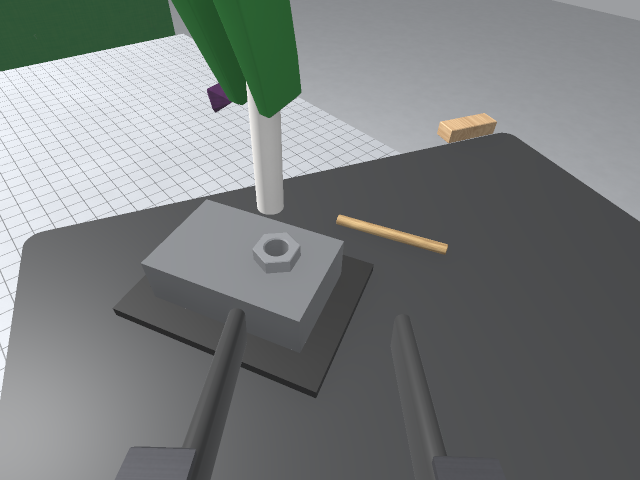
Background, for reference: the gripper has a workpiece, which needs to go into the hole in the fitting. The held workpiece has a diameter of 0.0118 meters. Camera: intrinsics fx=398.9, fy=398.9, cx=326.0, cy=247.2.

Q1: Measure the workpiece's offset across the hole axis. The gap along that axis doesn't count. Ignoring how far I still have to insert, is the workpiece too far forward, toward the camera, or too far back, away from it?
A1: It's too far forward.

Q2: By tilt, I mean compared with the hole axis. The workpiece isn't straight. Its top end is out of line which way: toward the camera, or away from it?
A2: away

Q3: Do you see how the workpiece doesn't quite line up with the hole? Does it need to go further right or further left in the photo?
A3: It needs to go further right.
